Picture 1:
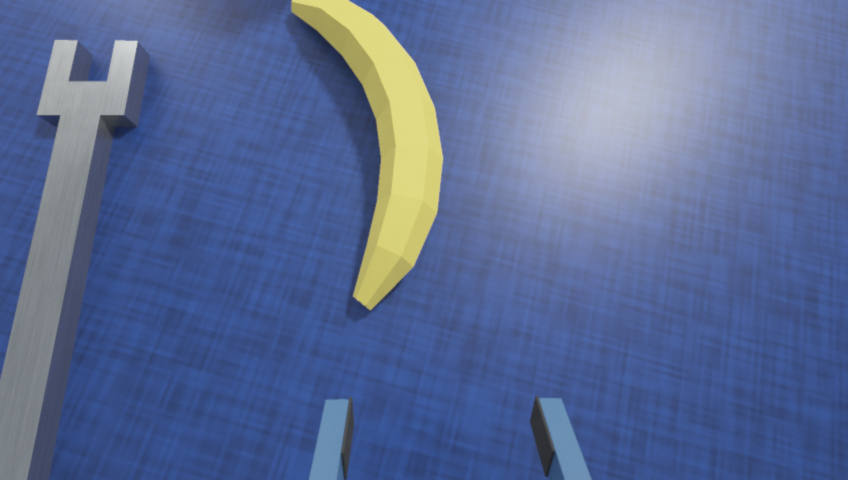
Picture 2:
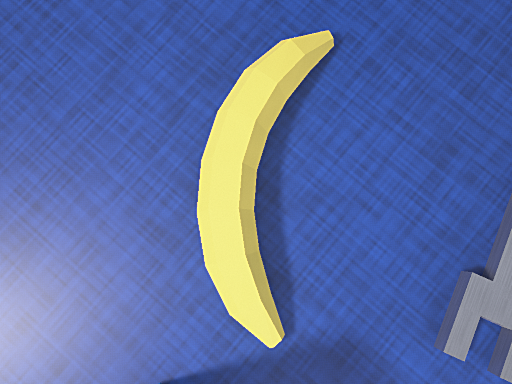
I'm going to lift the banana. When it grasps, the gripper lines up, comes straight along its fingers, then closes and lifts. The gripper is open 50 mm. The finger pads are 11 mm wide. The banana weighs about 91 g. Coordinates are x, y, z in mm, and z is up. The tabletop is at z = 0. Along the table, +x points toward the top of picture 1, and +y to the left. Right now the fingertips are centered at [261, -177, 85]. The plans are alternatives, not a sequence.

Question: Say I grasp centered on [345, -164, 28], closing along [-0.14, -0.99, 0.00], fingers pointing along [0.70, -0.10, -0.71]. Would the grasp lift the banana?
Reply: No.

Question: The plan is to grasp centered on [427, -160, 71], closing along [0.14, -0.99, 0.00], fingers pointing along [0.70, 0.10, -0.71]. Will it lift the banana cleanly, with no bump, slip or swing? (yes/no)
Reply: no
